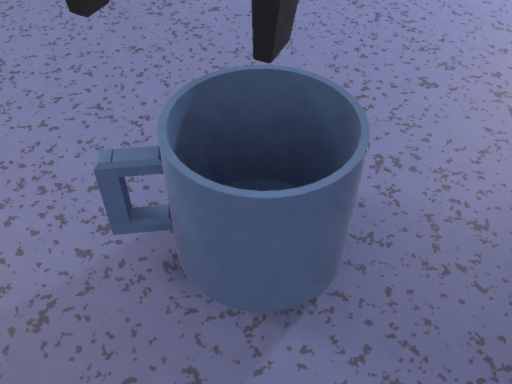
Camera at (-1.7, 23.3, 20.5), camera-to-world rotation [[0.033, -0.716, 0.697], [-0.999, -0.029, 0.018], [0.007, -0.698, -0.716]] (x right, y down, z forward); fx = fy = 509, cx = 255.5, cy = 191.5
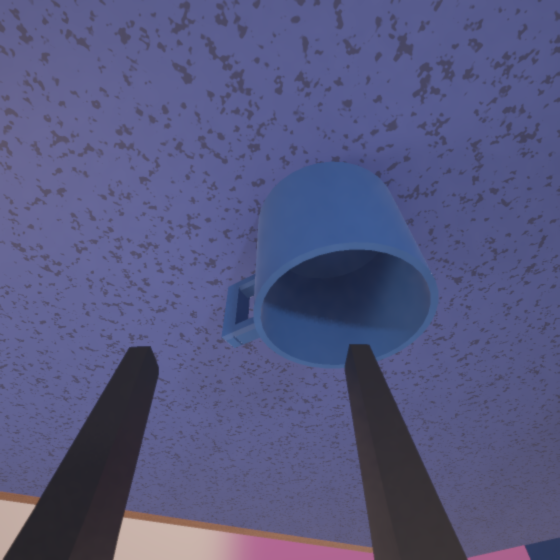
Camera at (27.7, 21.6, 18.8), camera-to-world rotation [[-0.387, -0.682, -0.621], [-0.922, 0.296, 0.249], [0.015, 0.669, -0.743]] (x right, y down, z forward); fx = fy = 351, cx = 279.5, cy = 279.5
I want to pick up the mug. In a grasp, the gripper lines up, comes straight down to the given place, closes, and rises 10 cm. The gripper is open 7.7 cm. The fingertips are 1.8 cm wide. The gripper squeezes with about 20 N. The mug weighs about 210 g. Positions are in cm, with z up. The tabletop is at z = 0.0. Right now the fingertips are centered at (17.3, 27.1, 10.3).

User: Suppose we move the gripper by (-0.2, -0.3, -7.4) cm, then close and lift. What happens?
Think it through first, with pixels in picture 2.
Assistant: Open fingertips: (195, 247) and (332, 247)
Their height above the table: 2.9 cm
Way in: clear.
The fingers overlap it by 4.6 cm from their tips.
Width at the pads: 0.7 cm
Once gripped, the pads press on it about 5° from head-on.
Weight: about 210 g
Center of mass: (323, 261), 3.7 cm horizontally from the middle of where it's gripped
The pads can hold that.
Answer: It's held firmly, and lifts cleanly.

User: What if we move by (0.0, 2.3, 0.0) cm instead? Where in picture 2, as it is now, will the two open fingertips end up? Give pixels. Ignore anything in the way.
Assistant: (109, 370) and (294, 368)

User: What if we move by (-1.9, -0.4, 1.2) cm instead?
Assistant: (182, 403) and (371, 401)

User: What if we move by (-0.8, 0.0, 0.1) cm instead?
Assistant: (166, 368) and (352, 366)

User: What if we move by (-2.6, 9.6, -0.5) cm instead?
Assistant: (34, 420) and (181, 418)
